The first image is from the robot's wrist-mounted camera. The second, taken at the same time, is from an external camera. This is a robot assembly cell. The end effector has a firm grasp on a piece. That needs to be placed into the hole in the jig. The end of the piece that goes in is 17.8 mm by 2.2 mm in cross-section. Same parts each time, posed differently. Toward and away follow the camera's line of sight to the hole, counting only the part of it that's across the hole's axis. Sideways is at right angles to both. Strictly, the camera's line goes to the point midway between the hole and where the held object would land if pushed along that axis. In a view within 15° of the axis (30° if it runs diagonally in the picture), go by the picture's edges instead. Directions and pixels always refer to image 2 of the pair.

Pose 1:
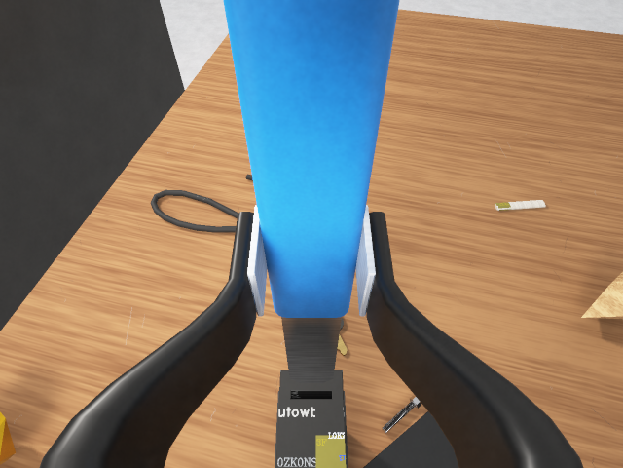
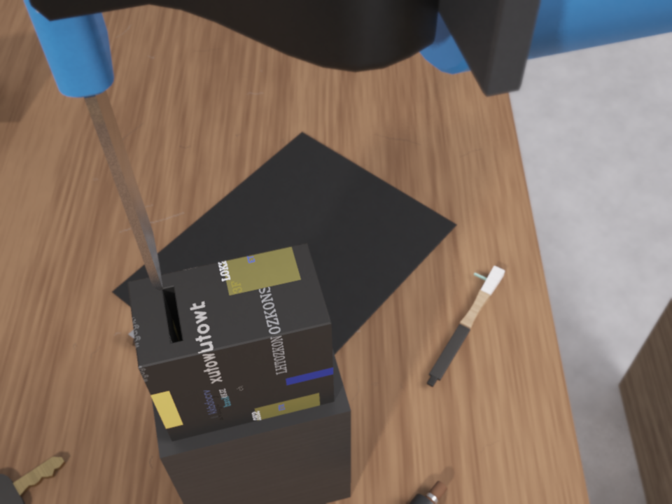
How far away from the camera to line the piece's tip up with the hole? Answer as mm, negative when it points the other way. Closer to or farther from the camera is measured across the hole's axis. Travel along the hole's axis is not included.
0.0
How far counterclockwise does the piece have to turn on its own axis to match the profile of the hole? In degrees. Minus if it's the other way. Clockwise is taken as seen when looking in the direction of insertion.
0
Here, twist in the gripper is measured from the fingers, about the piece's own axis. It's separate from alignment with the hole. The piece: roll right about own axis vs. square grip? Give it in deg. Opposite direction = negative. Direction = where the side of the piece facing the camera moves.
0
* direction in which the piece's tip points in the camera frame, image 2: [0.02, 0.59, 0.81]

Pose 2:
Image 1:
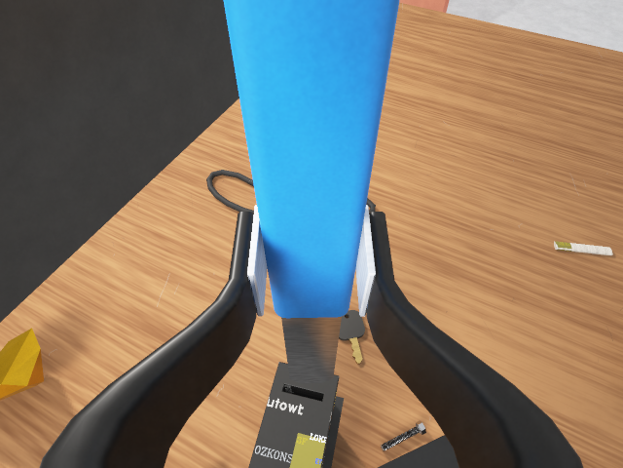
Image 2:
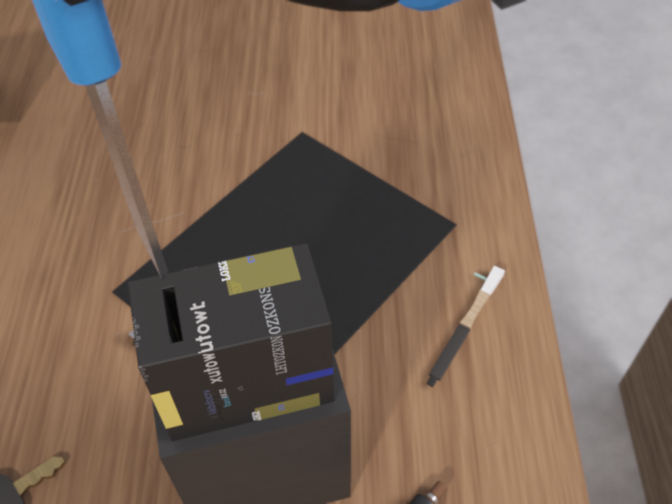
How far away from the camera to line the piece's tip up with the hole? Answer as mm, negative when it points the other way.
-3.9
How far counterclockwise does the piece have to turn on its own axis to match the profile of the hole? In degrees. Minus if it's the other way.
-14
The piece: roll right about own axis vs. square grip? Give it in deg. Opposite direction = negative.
+1
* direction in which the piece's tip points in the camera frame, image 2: [0.02, 0.59, 0.81]

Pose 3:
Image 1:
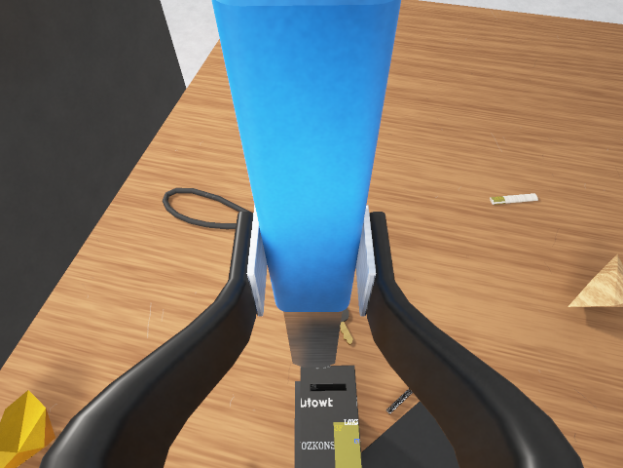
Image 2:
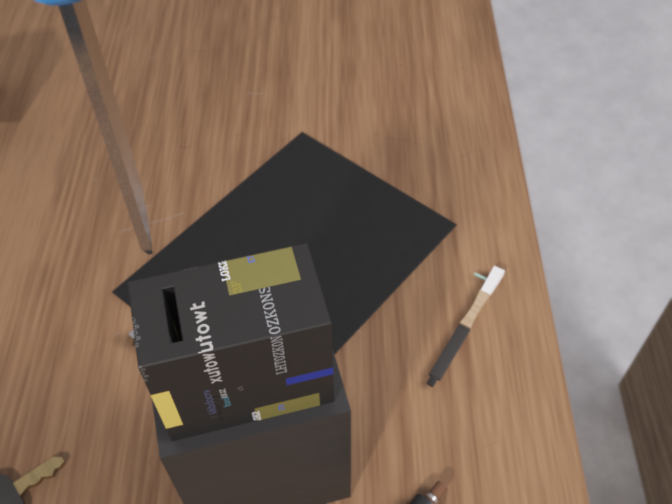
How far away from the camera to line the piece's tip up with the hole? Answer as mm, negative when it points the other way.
+8.2
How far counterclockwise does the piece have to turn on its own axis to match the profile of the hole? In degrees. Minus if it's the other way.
+1
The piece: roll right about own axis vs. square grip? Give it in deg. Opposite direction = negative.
0
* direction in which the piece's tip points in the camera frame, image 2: [0.00, 0.58, 0.81]

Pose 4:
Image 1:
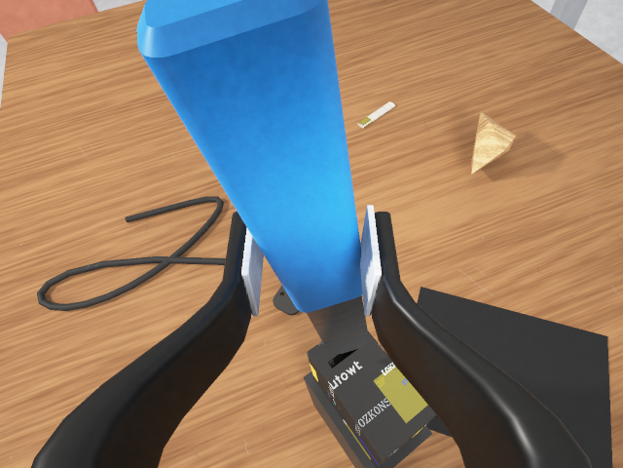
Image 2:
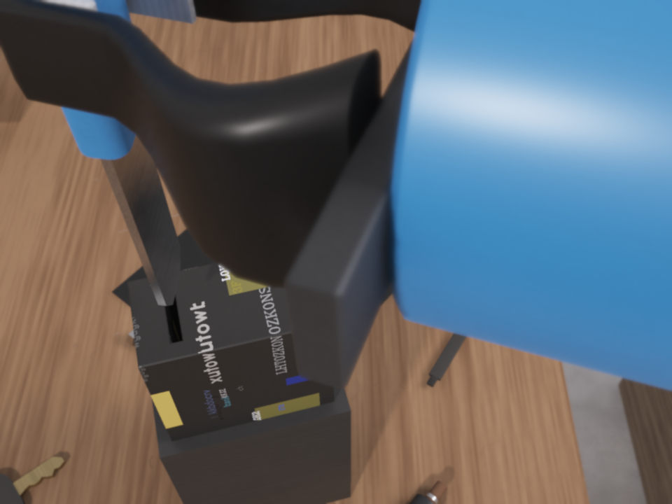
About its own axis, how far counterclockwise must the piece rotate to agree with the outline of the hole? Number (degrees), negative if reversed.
+21
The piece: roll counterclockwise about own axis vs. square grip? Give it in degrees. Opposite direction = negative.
+14
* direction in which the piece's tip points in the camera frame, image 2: [-0.02, 0.50, 0.87]

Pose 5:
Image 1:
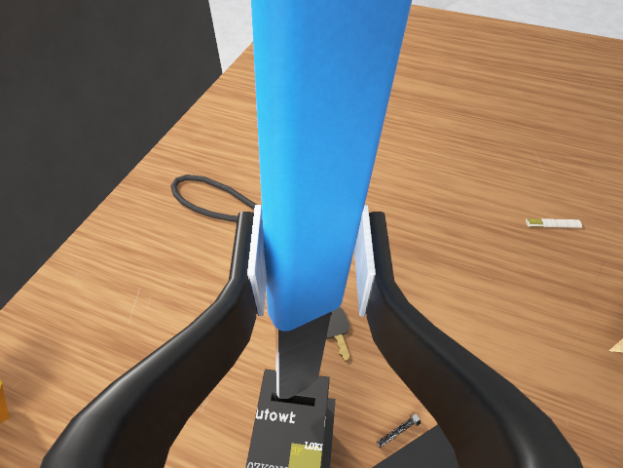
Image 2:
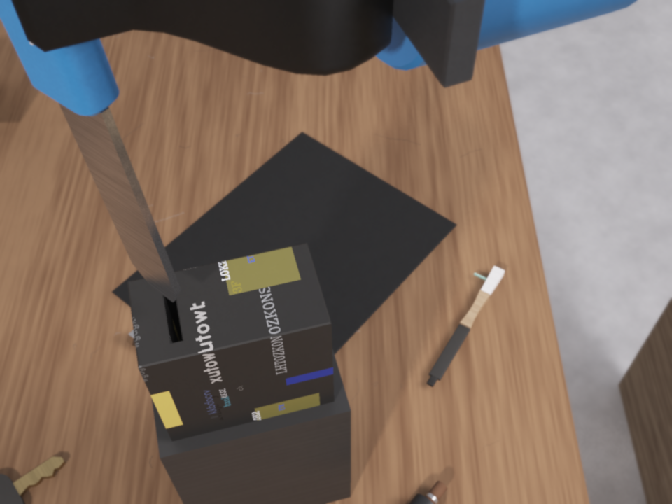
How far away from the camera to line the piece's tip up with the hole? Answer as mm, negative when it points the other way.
-1.9
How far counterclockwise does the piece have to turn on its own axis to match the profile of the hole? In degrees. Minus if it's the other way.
-35
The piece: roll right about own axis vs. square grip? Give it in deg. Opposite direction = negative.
+29
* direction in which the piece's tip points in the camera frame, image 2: [0.08, 0.62, 0.78]
